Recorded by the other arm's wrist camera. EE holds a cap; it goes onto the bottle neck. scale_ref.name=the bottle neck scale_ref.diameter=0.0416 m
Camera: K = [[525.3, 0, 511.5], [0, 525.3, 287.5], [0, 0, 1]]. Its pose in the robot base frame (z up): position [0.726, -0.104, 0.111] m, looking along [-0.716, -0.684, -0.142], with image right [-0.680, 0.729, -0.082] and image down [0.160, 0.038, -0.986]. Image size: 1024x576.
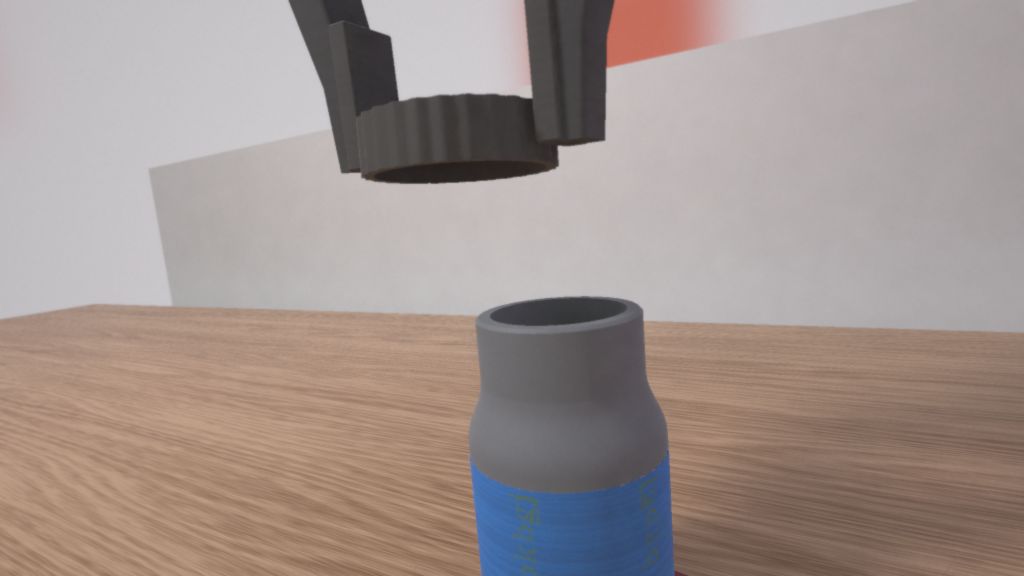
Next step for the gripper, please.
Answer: Shift the cap 20.9 mm right and 2.8 mm toward the camera. Then slide it straight on.

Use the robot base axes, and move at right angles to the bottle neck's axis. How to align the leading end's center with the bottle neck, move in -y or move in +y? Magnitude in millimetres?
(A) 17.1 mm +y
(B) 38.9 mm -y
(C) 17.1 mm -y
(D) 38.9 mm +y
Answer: A

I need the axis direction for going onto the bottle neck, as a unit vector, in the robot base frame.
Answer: [0.00, 0.00, -1.00]

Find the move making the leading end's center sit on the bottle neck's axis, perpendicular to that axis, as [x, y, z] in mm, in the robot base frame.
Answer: [-12.3, 17.1, 0.0]

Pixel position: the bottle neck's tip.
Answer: x=557, y=310

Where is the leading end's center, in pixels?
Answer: x=461, y=173

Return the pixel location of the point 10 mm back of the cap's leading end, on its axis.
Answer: x=458, y=131

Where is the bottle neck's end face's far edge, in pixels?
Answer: x=551, y=297

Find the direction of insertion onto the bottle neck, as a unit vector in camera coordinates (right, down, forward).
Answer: [0.08, 0.99, 0.14]

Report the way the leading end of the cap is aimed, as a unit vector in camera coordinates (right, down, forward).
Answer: [0.07, 0.99, 0.11]

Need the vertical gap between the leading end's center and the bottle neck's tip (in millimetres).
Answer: 35.6 mm

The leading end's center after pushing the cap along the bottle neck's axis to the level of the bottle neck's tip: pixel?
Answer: x=475, y=315

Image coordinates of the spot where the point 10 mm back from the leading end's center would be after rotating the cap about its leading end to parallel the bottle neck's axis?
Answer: x=457, y=131
